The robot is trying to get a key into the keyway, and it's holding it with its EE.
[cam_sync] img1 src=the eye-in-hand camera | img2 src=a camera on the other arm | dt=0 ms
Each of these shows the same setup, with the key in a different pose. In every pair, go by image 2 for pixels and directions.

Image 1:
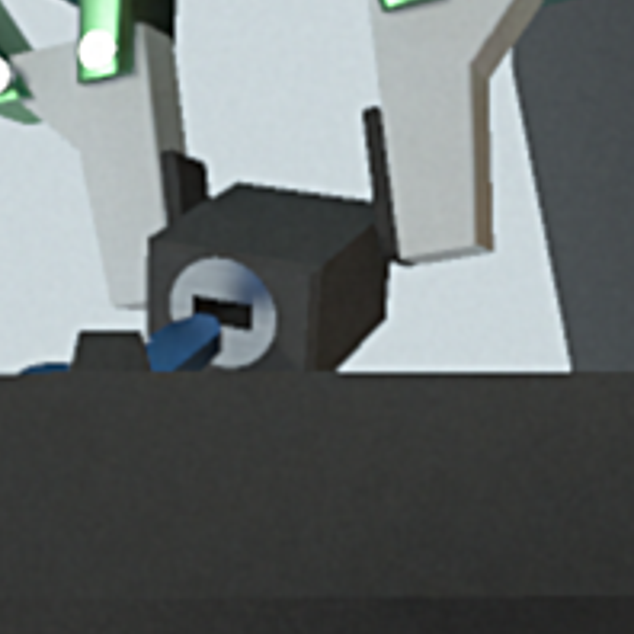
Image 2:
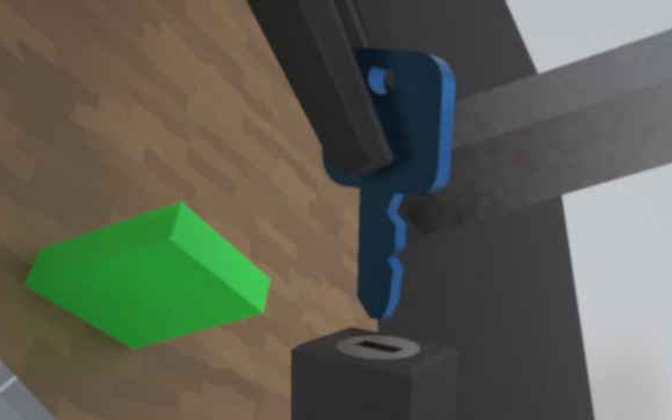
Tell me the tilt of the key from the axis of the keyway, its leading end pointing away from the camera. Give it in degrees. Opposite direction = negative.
0

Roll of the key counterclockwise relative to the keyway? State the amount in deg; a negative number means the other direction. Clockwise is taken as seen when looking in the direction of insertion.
0

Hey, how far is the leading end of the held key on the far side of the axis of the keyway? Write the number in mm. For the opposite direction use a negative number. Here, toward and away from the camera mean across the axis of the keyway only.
0.0

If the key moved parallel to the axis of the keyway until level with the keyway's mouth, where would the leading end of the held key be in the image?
[378, 347]

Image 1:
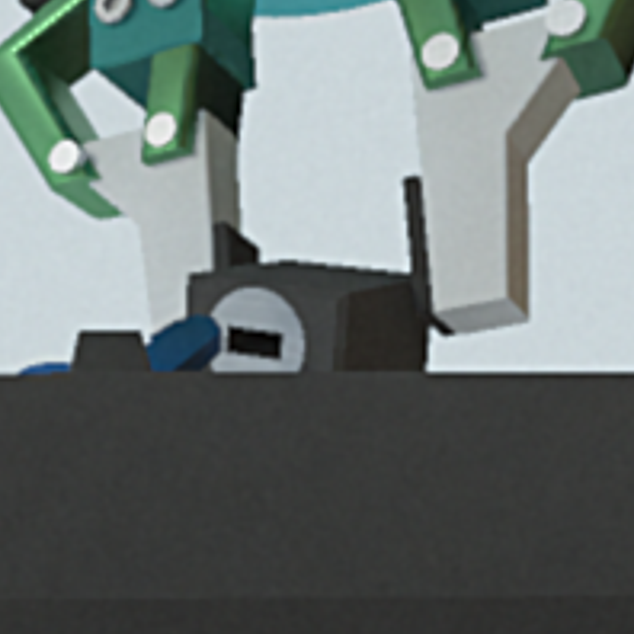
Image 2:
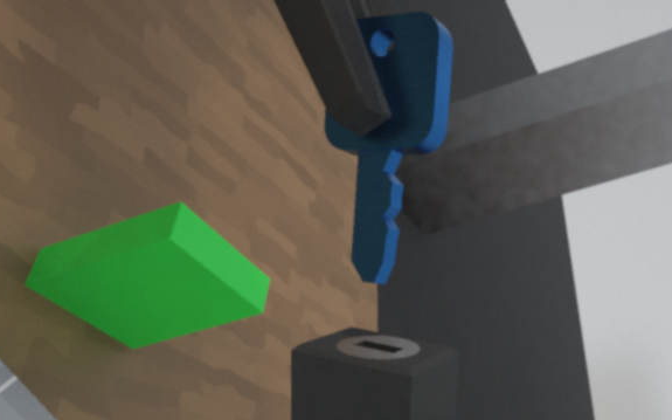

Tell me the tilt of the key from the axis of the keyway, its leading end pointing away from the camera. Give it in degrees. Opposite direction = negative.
-14

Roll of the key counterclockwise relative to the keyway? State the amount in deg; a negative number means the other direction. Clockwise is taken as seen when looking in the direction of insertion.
-4

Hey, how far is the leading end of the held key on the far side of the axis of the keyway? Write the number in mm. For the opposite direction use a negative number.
-2.8

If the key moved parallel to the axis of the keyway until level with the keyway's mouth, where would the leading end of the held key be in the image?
[371, 351]

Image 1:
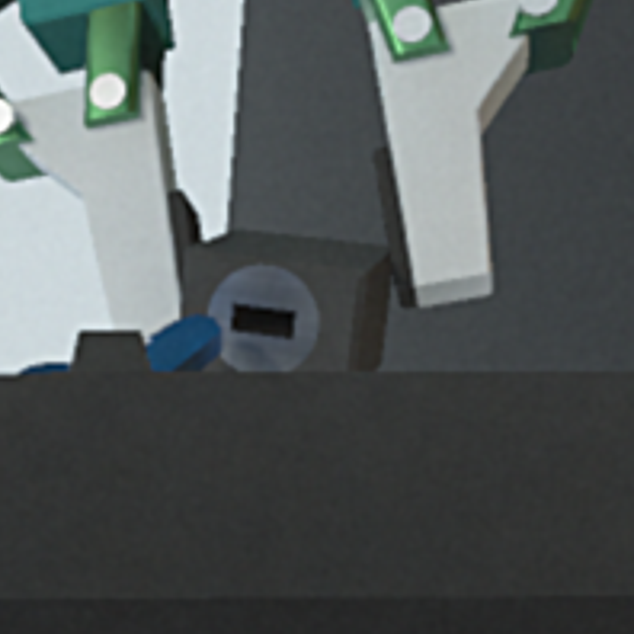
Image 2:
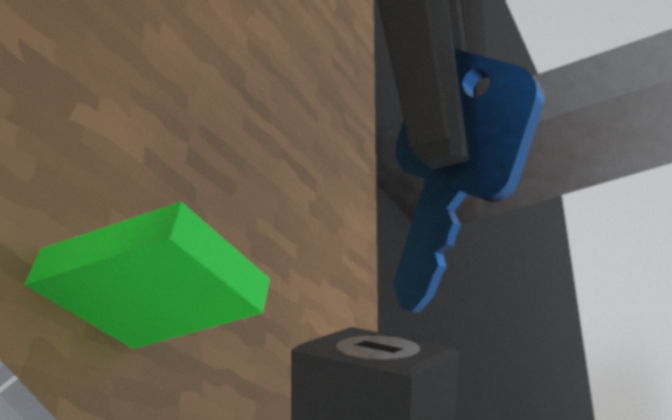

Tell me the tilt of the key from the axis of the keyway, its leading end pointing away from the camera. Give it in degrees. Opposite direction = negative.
-5

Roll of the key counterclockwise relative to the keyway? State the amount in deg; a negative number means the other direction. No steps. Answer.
0

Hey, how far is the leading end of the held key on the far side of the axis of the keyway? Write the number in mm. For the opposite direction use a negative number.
-2.3

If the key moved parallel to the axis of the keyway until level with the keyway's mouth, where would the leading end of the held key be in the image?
[407, 352]

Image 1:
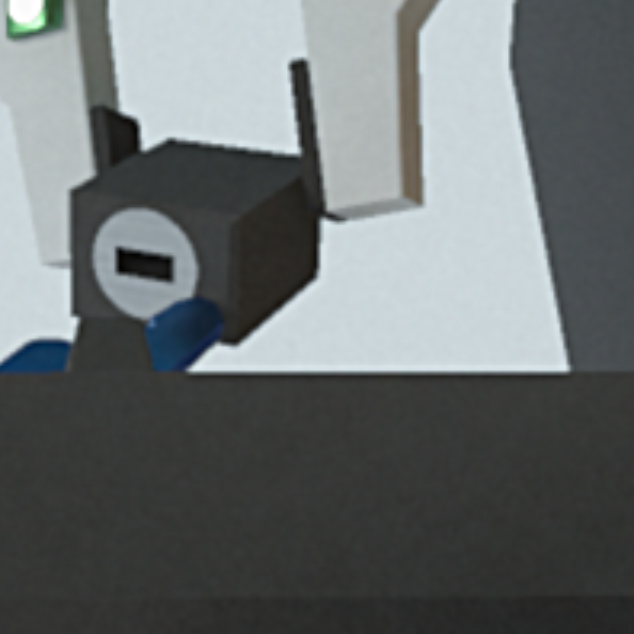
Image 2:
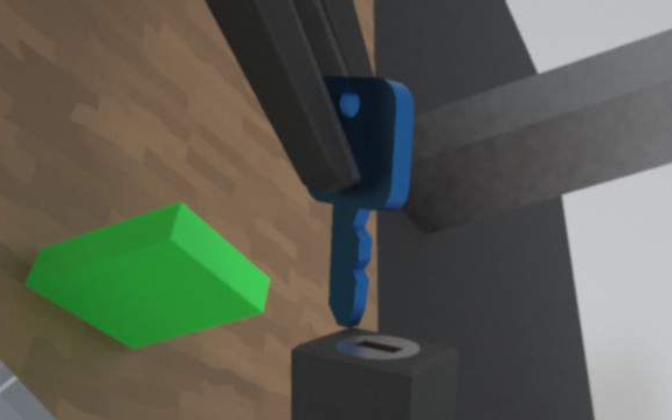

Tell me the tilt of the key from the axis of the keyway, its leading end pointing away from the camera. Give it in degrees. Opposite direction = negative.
-2

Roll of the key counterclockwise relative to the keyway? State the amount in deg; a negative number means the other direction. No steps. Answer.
-13

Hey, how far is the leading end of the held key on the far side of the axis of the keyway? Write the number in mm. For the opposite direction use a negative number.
7.2

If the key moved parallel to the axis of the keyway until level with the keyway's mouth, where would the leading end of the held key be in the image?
[347, 333]
